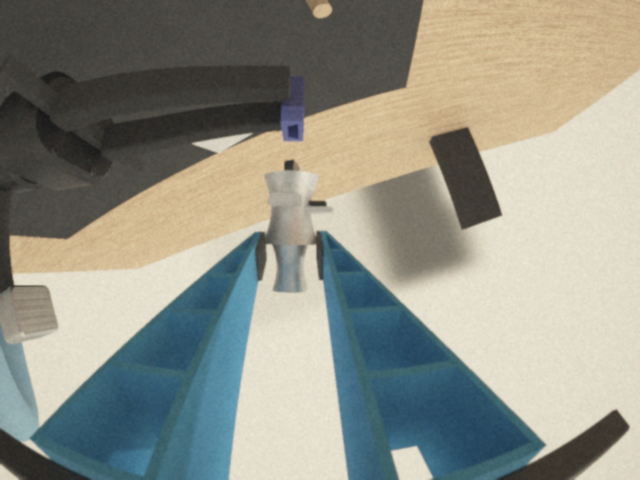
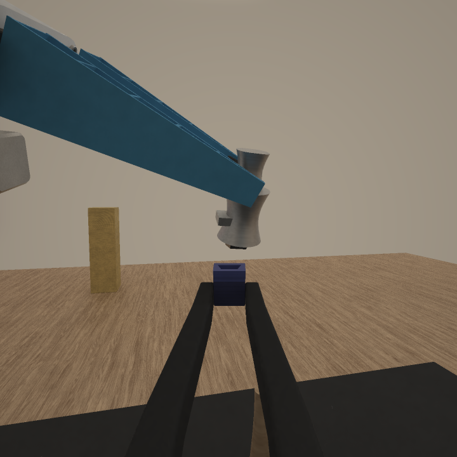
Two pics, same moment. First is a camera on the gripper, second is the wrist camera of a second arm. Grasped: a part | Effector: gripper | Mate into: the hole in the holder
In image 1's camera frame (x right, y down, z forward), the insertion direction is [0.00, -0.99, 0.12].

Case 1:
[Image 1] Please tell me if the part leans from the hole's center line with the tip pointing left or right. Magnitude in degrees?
0°

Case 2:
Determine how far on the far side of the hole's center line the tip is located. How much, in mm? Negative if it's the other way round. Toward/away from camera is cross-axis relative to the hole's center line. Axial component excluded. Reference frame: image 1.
4.6

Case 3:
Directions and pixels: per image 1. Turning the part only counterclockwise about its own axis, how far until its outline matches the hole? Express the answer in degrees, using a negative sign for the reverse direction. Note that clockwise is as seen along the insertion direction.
-10

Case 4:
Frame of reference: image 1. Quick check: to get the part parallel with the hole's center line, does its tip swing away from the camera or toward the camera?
Away

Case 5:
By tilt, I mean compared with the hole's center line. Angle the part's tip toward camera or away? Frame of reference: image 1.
away
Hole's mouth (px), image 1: (292, 131)
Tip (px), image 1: (291, 163)
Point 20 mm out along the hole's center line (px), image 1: (291, 175)
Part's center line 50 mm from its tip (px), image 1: (290, 280)
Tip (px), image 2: (237, 247)
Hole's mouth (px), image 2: (229, 266)
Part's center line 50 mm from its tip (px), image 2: (251, 158)
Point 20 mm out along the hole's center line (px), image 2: (229, 235)
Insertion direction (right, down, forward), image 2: [0.00, 0.93, 0.37]
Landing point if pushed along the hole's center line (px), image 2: (237, 267)
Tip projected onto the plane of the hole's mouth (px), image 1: (292, 136)
